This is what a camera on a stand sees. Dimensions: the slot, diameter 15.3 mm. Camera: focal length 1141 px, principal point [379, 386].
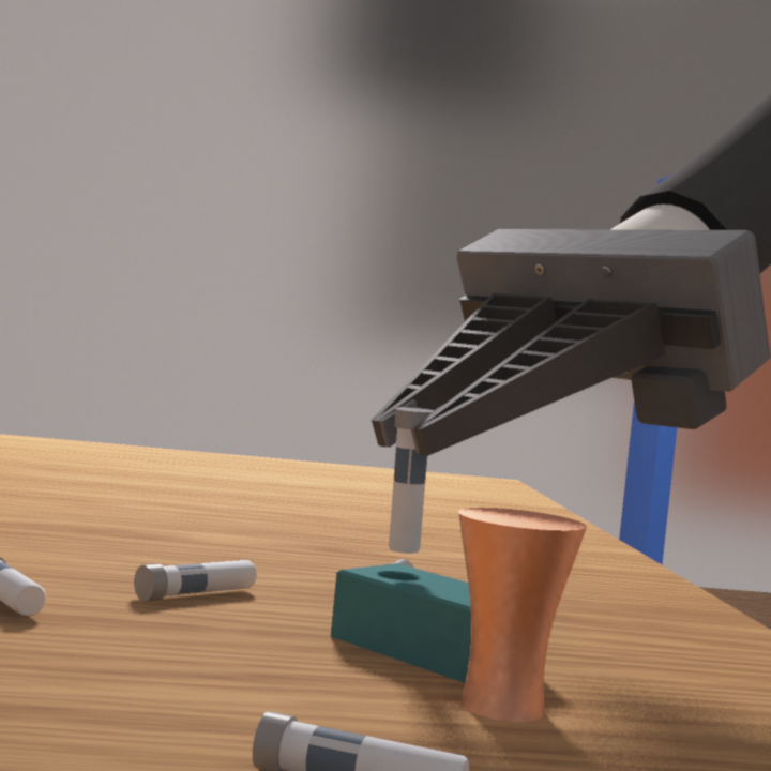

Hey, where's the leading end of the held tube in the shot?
[404, 550]

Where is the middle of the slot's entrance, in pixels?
[398, 575]

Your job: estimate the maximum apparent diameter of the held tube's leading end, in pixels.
29 px

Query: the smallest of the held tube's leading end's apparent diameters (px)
6 px

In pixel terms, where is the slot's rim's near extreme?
[398, 579]

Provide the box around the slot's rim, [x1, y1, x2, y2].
[378, 571, 419, 580]

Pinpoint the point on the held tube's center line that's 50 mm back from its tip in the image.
[414, 415]

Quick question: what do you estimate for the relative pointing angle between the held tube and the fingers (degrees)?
65°

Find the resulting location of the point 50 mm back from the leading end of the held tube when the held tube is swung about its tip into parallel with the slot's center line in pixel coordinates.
[417, 415]

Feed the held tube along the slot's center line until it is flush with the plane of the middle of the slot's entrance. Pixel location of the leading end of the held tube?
[401, 576]

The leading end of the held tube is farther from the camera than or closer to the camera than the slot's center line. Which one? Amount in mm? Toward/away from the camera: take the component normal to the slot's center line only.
closer, 0.8 mm

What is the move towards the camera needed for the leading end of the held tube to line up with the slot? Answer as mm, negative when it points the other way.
-0.8

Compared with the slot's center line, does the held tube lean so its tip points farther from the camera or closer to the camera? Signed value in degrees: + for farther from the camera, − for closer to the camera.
2

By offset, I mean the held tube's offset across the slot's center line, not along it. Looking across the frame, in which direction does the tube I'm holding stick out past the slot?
To the right.

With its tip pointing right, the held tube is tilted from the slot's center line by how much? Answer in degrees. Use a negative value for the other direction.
1
